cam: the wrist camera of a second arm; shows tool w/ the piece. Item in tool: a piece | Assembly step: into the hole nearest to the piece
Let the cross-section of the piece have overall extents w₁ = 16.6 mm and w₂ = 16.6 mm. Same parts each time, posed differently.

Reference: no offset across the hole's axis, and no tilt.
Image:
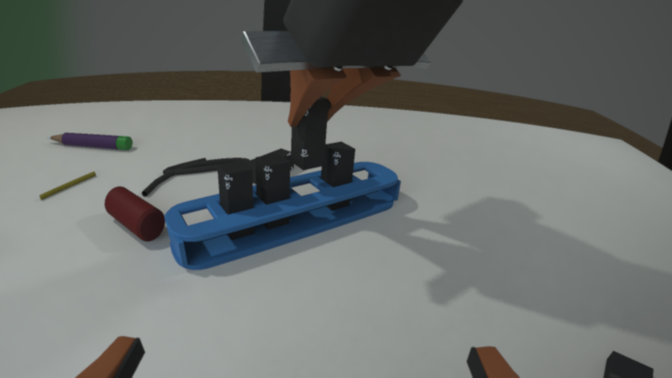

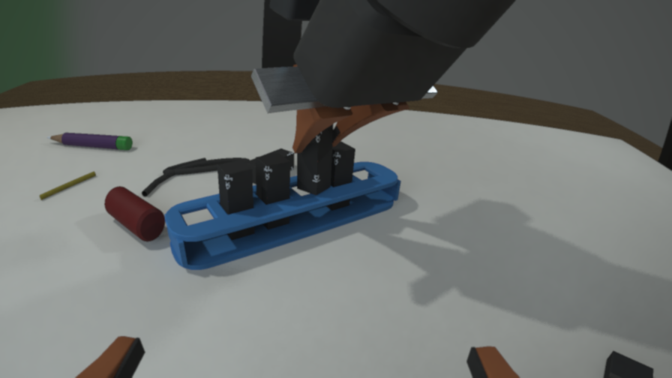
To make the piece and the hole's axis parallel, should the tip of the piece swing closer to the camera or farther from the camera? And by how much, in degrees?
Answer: farther, 2°
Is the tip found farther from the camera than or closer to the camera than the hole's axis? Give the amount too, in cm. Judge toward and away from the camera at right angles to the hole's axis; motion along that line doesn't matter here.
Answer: closer, 0.3 cm
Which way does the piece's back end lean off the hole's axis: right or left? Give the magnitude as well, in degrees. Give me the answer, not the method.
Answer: left, 1°
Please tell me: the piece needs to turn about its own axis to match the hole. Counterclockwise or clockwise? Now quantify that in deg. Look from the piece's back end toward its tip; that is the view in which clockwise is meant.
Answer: clockwise, 21°
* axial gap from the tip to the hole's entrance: 0.1 cm

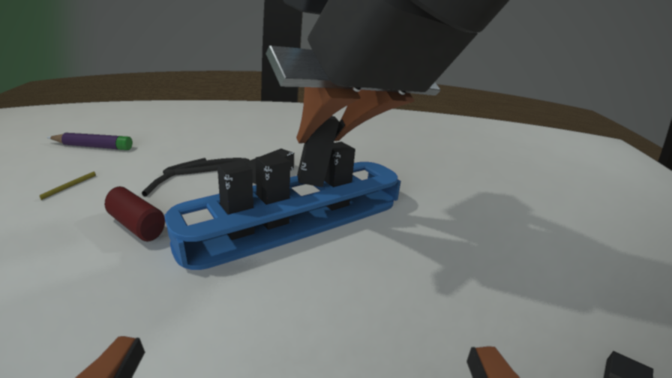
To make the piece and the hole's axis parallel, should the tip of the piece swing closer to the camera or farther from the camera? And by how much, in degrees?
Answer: farther, 7°
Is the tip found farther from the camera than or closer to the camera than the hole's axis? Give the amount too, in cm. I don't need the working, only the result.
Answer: closer, 0.1 cm
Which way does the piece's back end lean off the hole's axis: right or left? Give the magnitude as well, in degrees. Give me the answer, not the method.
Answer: right, 10°
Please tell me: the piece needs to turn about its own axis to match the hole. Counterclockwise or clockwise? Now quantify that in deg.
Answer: counterclockwise, 28°
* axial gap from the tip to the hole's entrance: 0.5 cm
